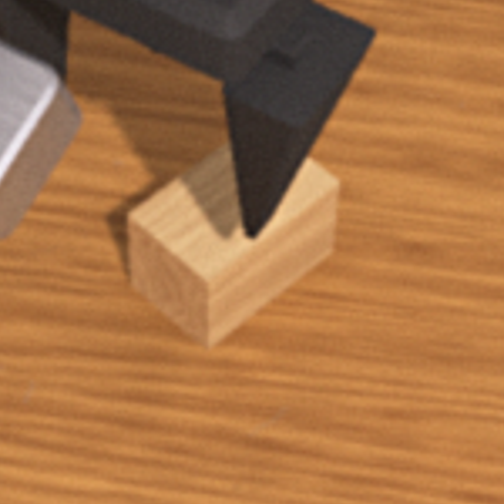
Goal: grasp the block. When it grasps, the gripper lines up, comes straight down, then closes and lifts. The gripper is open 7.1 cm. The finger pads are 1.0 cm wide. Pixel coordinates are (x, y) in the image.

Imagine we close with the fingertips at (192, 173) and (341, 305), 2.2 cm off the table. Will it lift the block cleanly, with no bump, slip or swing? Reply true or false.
true
